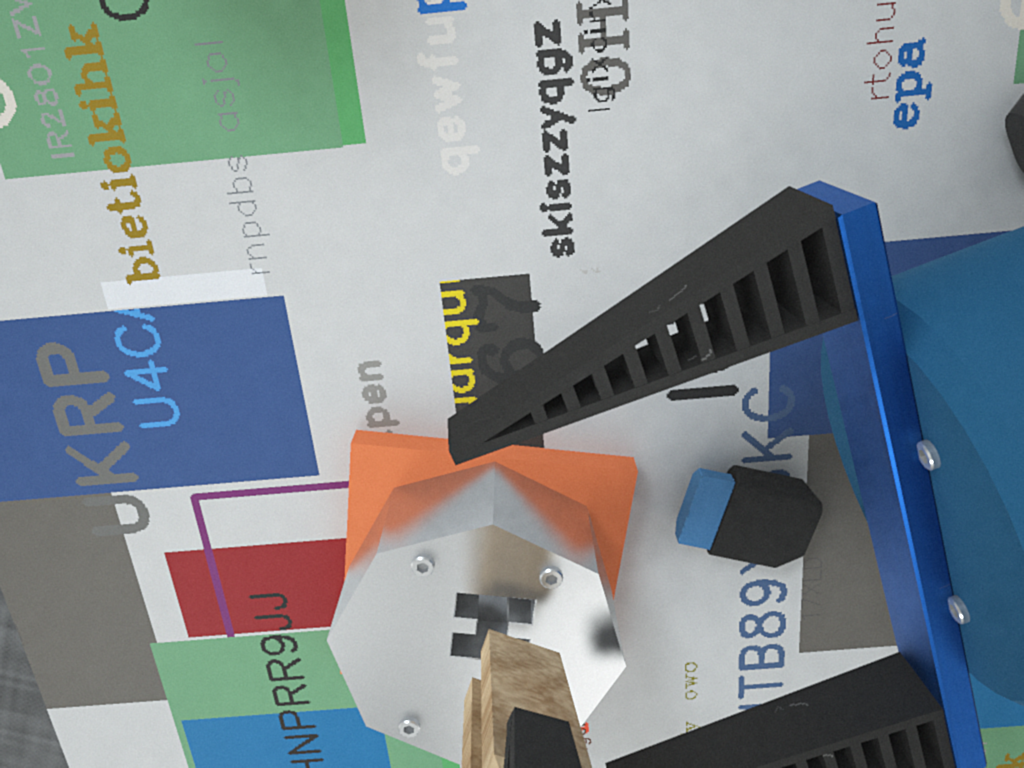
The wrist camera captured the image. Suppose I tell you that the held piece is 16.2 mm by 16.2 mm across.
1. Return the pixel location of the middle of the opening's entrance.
[492, 629]

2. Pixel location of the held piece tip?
[511, 674]

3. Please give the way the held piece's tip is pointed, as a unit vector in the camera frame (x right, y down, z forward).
[-0.04, -0.03, 1.00]

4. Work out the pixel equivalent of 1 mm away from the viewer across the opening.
3.6

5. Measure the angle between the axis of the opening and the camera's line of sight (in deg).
38°

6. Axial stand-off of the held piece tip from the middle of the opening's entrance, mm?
11 mm

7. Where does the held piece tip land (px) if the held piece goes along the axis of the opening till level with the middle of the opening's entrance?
[511, 639]

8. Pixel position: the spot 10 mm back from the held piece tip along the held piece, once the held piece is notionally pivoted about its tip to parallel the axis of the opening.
[512, 708]

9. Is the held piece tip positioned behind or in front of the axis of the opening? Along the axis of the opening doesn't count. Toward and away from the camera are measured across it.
behind

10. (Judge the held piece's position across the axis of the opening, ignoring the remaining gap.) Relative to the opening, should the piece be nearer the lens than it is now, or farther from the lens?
Nearer

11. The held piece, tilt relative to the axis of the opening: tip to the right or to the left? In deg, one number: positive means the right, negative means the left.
-2

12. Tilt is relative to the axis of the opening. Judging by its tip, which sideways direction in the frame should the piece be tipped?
Right

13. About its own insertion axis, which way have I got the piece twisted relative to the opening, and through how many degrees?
Clockwise, through 13 degrees.

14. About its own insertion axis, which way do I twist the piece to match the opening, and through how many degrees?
Counterclockwise, through 13 degrees.

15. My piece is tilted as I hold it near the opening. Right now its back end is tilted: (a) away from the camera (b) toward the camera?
b

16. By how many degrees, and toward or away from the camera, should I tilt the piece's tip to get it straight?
20 degrees, toward the camera.
